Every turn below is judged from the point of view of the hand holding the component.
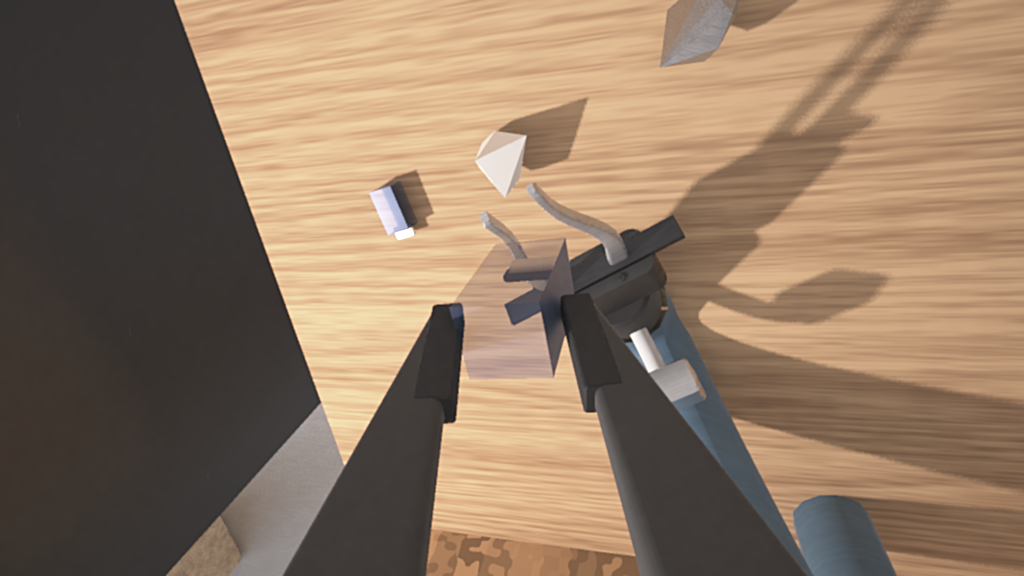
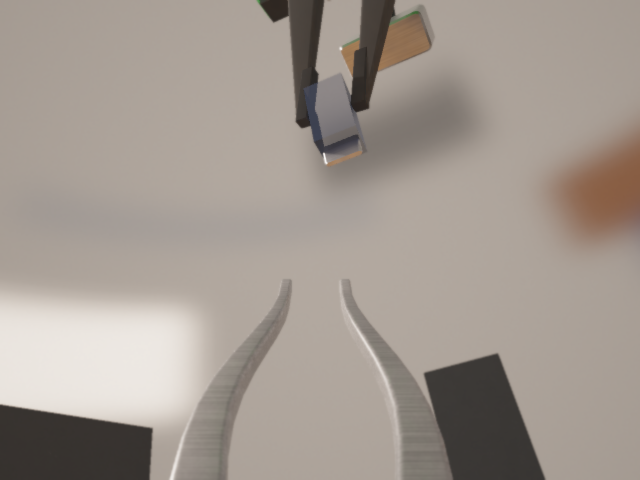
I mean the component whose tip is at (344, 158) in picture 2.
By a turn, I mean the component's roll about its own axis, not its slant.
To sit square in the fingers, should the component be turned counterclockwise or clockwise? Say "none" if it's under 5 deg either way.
clockwise

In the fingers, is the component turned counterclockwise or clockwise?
counterclockwise

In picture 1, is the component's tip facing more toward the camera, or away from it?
away
